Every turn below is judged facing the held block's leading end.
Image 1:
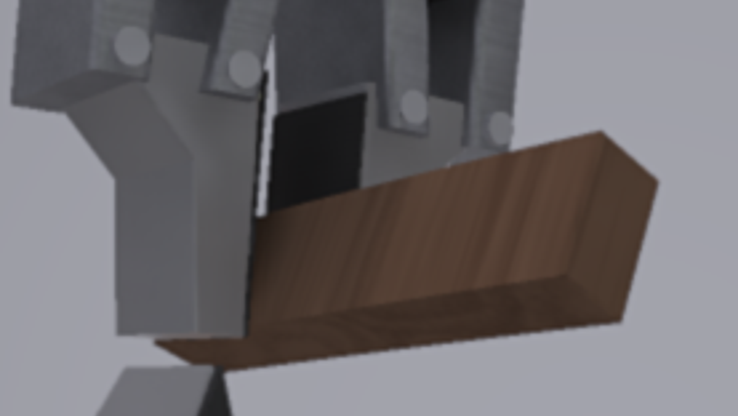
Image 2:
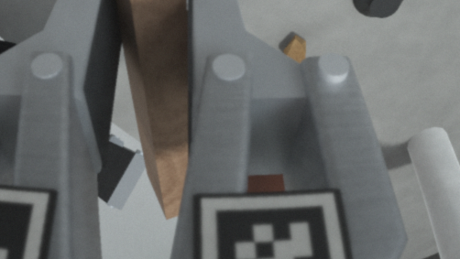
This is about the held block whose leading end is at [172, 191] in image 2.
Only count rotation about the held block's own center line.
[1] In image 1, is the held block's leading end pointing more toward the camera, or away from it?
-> toward
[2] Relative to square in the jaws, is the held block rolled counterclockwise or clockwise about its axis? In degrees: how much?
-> 21.4 deg clockwise
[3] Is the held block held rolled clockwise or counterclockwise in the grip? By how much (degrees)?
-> 21.4 deg clockwise
